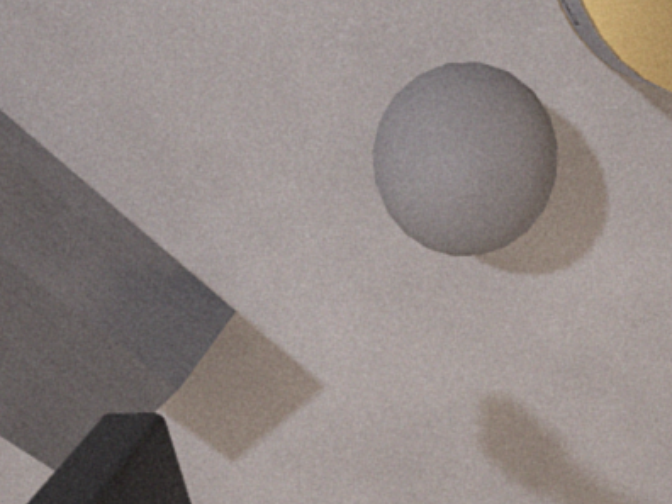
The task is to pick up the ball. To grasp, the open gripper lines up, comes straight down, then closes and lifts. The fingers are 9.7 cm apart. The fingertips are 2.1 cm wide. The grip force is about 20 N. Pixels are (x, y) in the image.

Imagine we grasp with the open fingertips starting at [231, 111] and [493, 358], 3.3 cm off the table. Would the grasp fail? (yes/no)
yes
